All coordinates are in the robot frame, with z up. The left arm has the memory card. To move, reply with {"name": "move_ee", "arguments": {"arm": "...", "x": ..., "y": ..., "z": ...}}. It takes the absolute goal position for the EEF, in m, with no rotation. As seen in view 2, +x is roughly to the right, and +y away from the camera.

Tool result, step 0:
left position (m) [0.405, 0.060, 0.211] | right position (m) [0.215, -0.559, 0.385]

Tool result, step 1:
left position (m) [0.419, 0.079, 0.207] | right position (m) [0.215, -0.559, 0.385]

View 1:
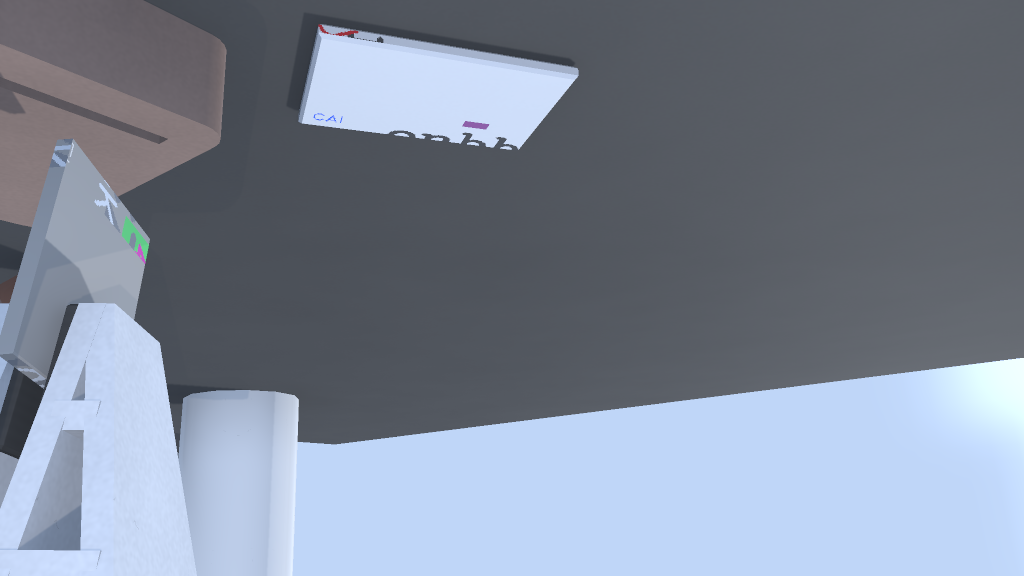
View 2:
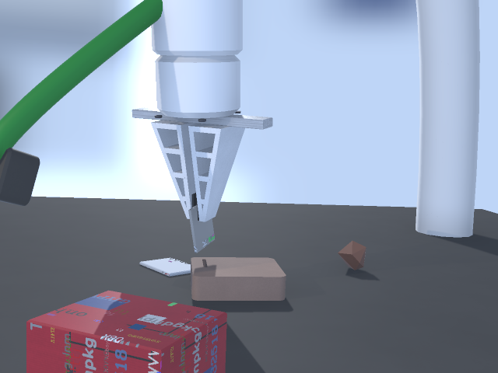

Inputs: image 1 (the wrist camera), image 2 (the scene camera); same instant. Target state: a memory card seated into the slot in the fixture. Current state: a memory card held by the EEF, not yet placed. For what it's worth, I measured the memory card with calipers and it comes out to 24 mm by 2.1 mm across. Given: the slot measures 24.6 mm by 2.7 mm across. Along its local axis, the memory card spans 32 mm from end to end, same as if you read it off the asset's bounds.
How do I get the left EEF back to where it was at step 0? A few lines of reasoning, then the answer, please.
Now at [0.419, 0.079, 0.207]
Move by [-0.014, -0.019, 0.004]
x: 0.419 - 0.014 = 0.405
y: 0.079 - 0.019 = 0.060
z: 0.207 + 0.004 = 0.211
Final answer: {"name": "move_ee", "arguments": {"arm": "left", "x": 0.405, "y": 0.060, "z": 0.211}}
